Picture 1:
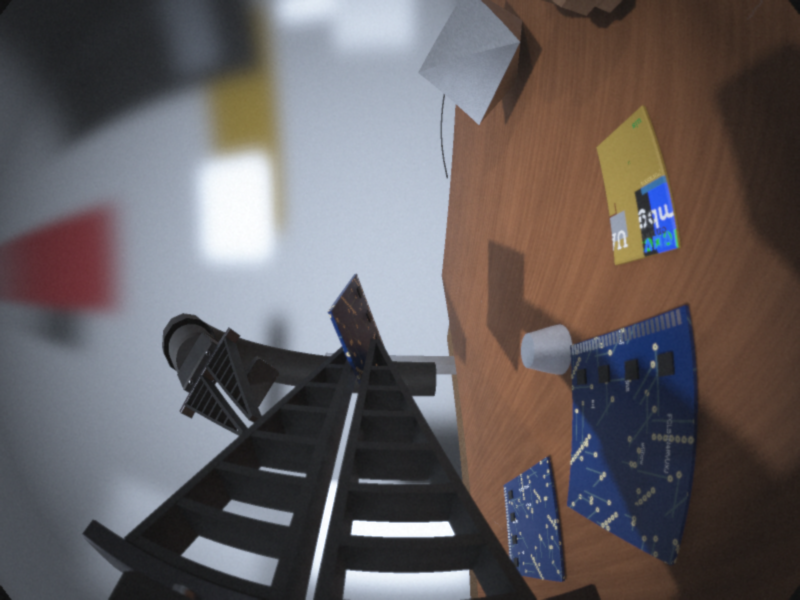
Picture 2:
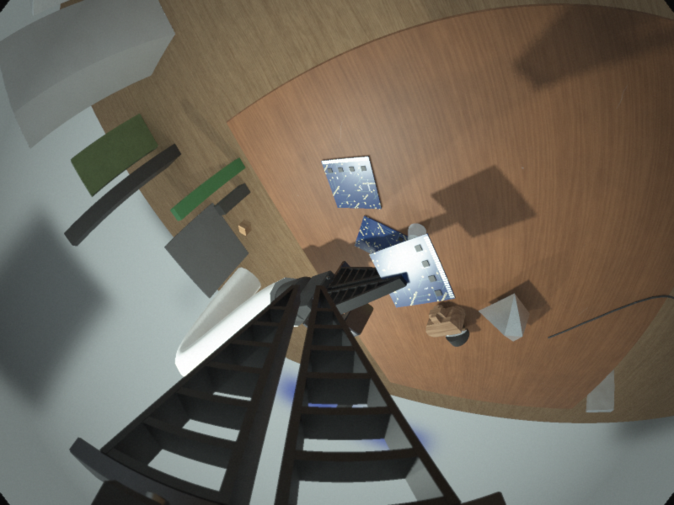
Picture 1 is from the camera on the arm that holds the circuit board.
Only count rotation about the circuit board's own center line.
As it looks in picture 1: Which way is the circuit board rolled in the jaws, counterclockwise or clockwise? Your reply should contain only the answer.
Counterclockwise
